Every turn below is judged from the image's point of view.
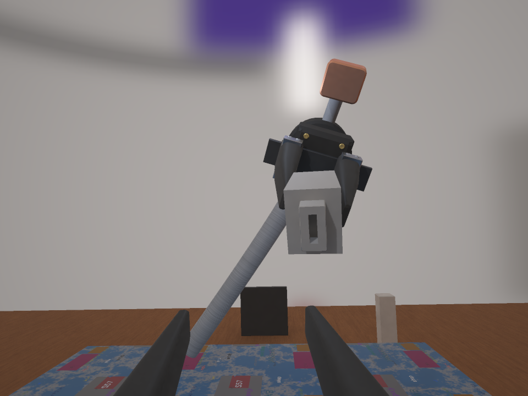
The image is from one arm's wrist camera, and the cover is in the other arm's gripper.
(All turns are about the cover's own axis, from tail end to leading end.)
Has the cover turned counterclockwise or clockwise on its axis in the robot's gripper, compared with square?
counterclockwise

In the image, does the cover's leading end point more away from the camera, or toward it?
toward
